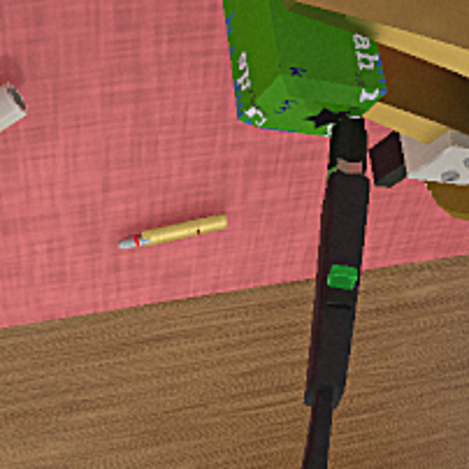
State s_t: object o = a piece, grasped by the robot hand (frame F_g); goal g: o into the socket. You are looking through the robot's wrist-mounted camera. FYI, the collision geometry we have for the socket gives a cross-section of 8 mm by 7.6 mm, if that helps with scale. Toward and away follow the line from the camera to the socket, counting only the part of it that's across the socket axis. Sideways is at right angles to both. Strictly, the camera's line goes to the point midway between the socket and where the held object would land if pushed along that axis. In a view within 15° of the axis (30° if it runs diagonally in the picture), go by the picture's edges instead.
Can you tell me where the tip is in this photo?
[350, 124]
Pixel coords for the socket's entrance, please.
[326, 118]
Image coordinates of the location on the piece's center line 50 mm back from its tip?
[322, 406]
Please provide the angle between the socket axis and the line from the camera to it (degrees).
65°
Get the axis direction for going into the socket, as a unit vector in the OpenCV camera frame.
[-0.03, -0.98, 0.20]
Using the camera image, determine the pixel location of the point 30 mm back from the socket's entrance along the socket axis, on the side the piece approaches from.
[350, 293]
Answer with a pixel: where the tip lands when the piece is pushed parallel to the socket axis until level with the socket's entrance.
[350, 119]
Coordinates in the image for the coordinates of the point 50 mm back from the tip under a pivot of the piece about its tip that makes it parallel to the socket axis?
[387, 426]
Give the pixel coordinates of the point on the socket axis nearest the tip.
[327, 123]
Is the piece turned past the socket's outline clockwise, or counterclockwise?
counterclockwise
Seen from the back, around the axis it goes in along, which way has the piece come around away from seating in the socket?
Counterclockwise
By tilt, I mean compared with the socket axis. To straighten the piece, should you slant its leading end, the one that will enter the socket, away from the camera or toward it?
toward
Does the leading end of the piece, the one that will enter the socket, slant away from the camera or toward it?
away
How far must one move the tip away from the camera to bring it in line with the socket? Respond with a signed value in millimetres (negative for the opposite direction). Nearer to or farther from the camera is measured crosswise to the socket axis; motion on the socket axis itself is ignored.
-1.5
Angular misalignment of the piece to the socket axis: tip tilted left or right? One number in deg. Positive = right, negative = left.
11
